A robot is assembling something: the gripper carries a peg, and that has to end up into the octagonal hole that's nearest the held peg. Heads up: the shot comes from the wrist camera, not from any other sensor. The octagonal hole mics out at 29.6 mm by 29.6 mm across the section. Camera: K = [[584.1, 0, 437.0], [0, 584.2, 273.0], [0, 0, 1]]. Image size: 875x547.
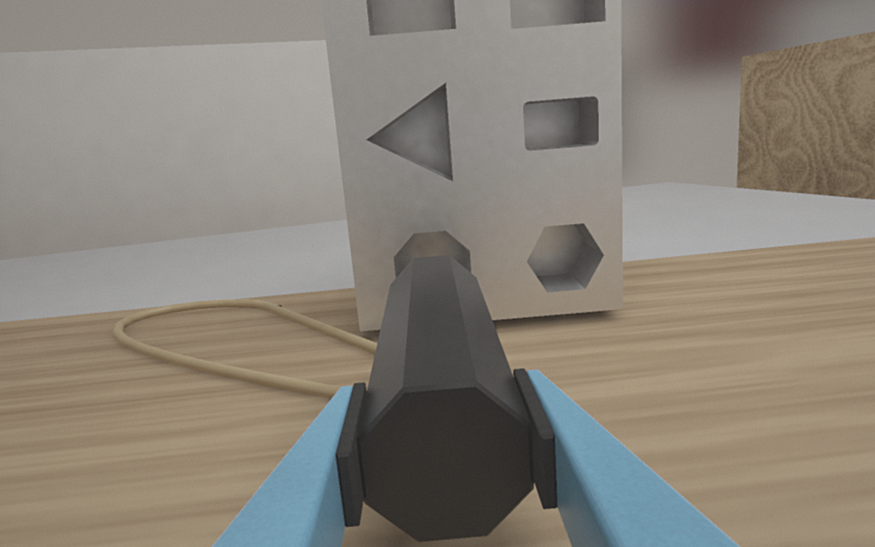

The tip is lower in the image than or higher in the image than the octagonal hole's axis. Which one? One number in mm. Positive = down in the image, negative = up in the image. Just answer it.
-0.2
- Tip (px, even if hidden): (434,297)
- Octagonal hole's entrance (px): (433,269)
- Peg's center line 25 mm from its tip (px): (436,322)
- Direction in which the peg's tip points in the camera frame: [-0.02, -0.23, 0.97]
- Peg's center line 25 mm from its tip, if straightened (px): (436,322)
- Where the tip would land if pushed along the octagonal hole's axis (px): (432,269)
